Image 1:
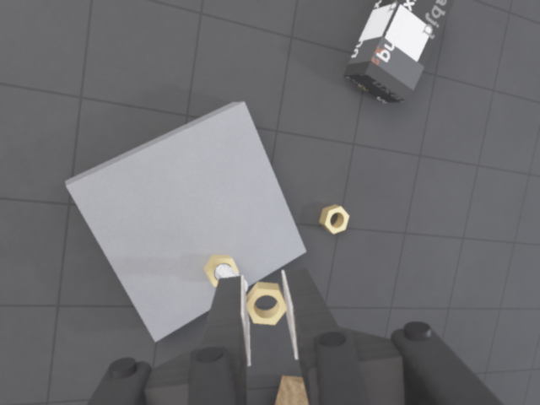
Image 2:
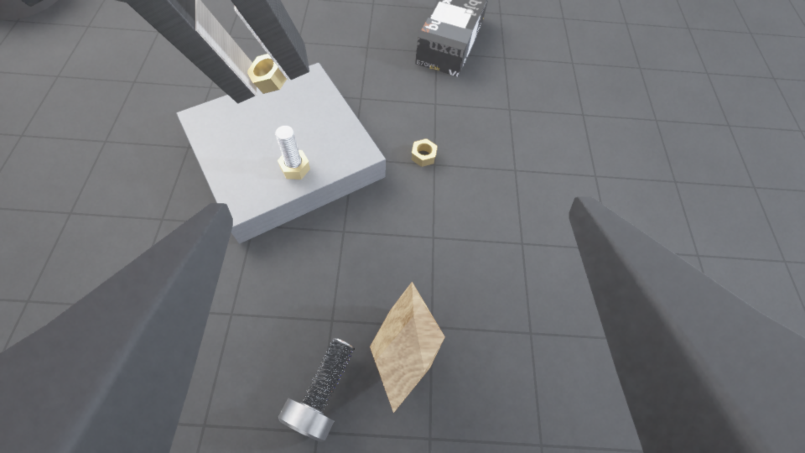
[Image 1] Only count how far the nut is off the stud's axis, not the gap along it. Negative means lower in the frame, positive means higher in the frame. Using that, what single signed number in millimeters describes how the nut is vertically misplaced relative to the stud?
+3.2 mm

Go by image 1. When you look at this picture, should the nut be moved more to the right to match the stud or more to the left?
left

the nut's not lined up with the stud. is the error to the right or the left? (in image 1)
to the right

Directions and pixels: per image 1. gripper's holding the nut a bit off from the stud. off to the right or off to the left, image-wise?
to the right

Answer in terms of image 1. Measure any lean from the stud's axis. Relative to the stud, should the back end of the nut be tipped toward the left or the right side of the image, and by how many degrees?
Toward the right side, 20 degrees

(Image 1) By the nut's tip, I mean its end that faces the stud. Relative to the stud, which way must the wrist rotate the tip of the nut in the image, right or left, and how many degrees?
Left, 20 degrees
